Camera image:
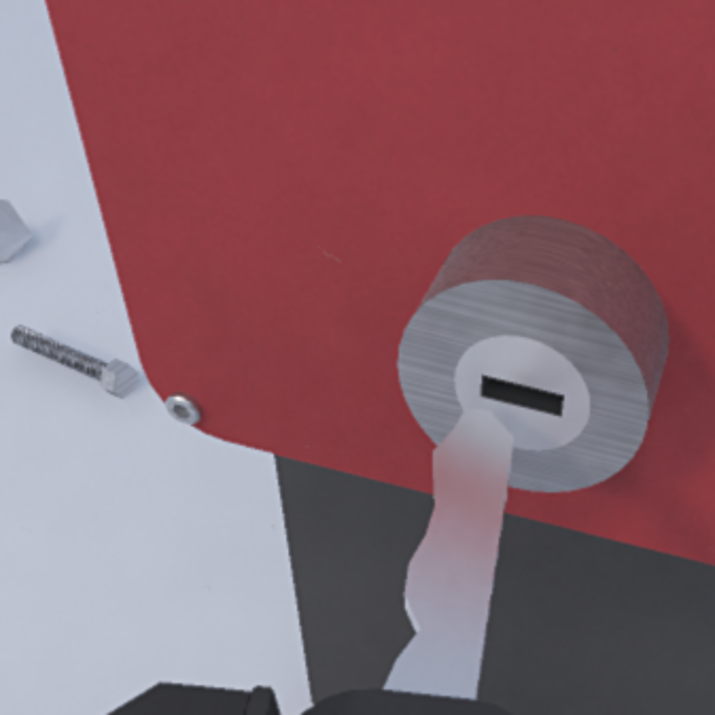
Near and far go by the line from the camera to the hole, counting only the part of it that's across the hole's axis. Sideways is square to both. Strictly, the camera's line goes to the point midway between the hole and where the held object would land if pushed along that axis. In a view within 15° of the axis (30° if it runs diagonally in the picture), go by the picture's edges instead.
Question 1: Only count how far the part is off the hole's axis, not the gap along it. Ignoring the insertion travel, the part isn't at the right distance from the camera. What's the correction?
Bring it closer to the camera.
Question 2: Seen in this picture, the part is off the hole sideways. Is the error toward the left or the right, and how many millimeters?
Toward the left, 3.1 mm
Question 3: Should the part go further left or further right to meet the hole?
right
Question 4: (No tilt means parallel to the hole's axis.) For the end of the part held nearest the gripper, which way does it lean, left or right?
right
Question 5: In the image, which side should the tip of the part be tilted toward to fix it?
Right
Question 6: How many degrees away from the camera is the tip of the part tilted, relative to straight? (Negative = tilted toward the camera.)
-3.3°
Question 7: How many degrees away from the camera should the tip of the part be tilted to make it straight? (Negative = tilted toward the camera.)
3.3°
